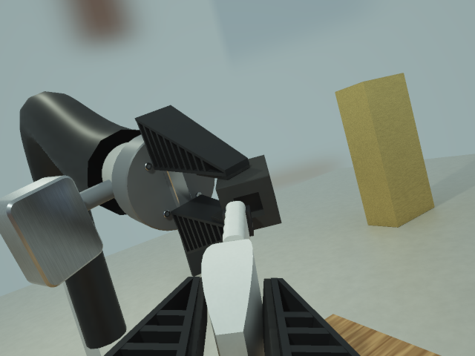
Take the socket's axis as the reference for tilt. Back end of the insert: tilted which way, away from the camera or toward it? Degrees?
Toward the camera, 2°
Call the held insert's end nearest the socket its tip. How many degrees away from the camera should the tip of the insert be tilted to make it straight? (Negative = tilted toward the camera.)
-2°
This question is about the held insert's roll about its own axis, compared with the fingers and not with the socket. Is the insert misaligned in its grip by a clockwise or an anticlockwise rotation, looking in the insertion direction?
Anticlockwise
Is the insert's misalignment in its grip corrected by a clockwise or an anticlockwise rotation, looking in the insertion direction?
Clockwise
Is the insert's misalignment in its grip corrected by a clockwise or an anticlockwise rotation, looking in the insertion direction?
Clockwise
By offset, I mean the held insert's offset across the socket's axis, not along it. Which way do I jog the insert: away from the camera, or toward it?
toward
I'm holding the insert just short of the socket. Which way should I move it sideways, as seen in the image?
Right.
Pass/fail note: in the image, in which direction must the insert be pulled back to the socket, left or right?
Right
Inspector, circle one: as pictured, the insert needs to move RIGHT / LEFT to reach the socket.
Right
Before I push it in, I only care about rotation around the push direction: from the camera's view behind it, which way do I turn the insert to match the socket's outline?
Counterclockwise
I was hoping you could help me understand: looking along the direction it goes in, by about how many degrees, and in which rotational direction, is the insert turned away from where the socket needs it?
6° clockwise
